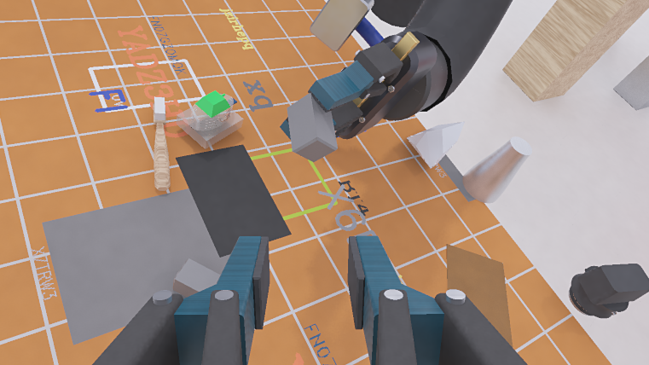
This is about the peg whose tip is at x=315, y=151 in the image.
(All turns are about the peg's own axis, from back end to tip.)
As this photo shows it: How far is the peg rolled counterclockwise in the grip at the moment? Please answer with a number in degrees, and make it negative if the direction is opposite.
-15

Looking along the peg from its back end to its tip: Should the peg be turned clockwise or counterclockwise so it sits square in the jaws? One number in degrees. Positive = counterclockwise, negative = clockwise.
-15
